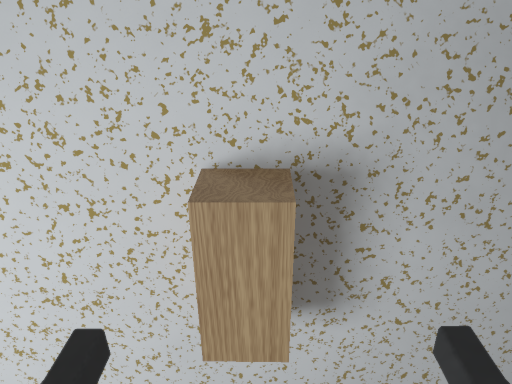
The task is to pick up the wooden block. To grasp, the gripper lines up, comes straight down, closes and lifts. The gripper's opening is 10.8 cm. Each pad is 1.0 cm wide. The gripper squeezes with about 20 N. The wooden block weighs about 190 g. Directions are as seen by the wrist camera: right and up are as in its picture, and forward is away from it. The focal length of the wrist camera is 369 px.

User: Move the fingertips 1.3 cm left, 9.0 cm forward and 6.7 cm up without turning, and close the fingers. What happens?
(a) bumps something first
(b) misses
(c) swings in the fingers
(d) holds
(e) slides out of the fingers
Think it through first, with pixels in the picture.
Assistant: Open fingertips: (148, 162) and (336, 158)
Their height above the table: 1.8 cm
Way in: clear.
Between the pads: nothing. They close 0.7 cm to the side of it.
Answer: b
